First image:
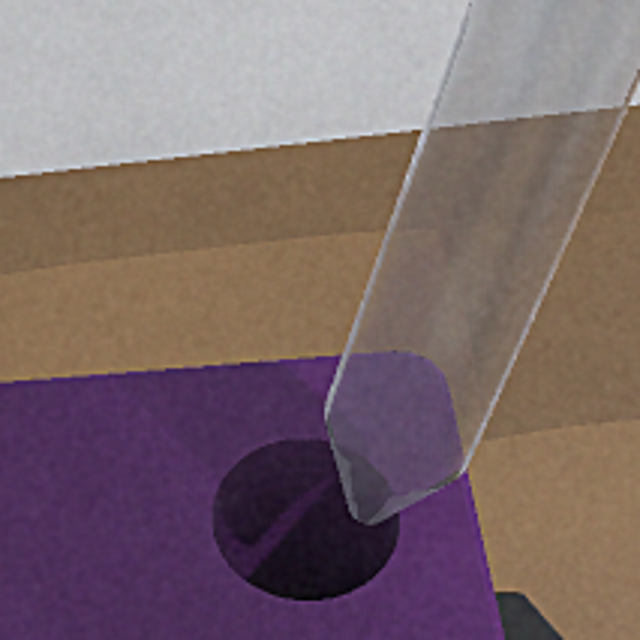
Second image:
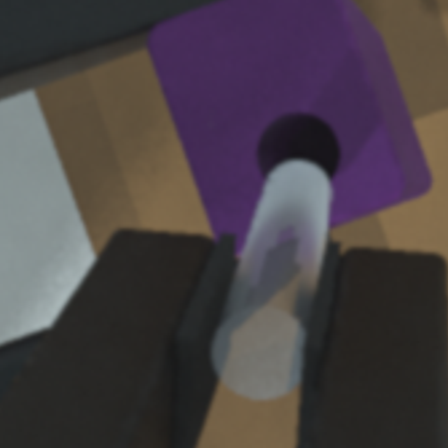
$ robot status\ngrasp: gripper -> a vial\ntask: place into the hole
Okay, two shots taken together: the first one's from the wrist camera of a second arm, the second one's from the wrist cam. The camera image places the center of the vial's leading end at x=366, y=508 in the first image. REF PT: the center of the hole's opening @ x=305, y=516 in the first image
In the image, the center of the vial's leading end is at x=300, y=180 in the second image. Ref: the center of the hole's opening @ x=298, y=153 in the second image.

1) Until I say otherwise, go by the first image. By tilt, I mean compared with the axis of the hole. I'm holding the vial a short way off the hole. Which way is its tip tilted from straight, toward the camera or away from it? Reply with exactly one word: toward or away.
toward

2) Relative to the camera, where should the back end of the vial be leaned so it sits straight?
Toward the camera

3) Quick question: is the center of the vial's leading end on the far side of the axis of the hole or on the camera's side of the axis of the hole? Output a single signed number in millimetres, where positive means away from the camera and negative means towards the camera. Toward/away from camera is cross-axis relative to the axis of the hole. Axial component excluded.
-0.3

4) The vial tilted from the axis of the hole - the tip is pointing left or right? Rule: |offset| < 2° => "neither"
Left

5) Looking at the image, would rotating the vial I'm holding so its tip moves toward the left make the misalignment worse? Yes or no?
Yes

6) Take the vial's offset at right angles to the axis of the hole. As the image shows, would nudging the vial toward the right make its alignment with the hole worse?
Yes
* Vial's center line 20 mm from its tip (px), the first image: x=464, y=264
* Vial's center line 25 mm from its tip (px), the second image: x=289, y=230
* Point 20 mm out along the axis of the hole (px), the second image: x=274, y=150
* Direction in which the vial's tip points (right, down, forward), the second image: [-0.03, -0.19, 0.98]
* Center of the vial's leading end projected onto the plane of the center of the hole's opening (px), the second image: x=301, y=180
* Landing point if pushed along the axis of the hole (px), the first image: x=366, y=523

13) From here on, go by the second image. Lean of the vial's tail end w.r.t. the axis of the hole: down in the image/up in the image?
Down

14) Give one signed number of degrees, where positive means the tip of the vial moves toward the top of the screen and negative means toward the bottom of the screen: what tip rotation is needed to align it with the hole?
-12.4
